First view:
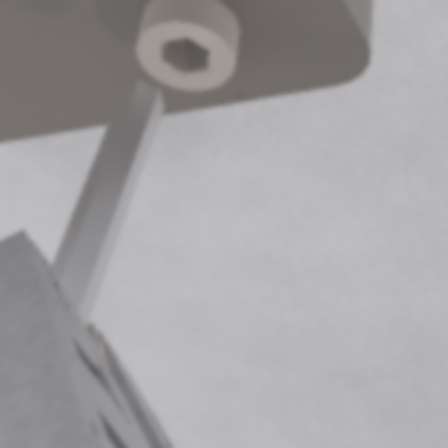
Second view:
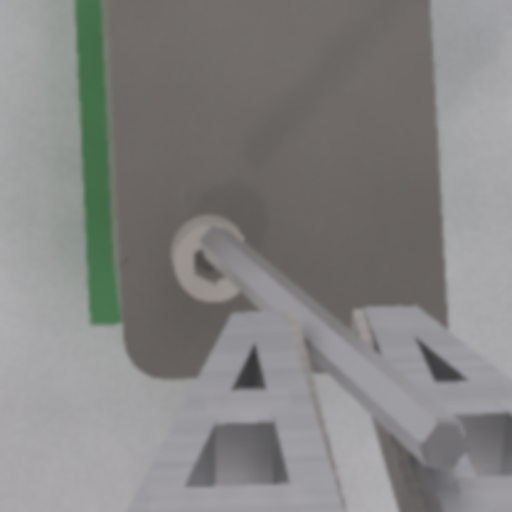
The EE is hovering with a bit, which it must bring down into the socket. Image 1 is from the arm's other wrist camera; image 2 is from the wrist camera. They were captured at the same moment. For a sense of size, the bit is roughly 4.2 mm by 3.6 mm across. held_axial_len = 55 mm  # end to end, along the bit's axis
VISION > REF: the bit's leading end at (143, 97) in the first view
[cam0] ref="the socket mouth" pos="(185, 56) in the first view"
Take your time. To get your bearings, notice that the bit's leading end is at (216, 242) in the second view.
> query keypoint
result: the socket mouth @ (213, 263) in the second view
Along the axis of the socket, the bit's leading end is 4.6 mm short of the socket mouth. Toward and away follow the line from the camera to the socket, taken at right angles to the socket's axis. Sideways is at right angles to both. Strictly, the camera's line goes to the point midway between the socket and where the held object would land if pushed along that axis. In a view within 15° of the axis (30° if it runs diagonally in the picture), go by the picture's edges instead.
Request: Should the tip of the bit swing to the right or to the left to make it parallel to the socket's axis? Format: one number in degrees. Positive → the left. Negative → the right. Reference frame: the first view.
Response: +5

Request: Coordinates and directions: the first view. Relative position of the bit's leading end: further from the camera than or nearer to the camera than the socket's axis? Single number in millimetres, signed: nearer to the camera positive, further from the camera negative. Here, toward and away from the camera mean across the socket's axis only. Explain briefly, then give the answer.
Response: The first view: tip at (143, 97), socket at (185, 56)
The second view: tip at (216, 242), socket at (213, 263)
Let g be the gap along the axis, d the offset away from the first view's camera, and s the offset to the right in the first view
s ≈ -3.0 mm
In the first view it looks 4.6 mm out along the axis: 0.72 g + 0.69 d + 0.01 s = 4.6
In the second view it looks -2.0 mm out along the axis: 0.28 g - 0.76 d + 0.58 s = -2.0
Solving: g = 4.5 mm, d = 2.0 mm
So: -2.0

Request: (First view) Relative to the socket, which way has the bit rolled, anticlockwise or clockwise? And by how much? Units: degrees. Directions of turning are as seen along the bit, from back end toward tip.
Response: Anticlockwise, 16°

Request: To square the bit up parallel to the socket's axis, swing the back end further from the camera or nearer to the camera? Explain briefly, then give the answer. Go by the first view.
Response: Tip at (143, 97)
20 mm back along its center line: (91, 234)
If it were straight, that would be at (108, 270)
The difference has a component of 26.1 px nearer to the camera
At about 7.21 px/mm, that's 26.1 / 7.21 = 3.6 mm
Its back end leans asin(3.6 / 20) = 10° that way, so its tip points further from the camera
So: Further
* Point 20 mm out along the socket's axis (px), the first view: (154, 223)
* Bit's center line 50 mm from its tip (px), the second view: (416, 420)
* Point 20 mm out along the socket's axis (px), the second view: (234, 317)
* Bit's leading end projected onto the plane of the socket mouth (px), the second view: (211, 232)
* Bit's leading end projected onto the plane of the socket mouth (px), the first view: (150, 63)
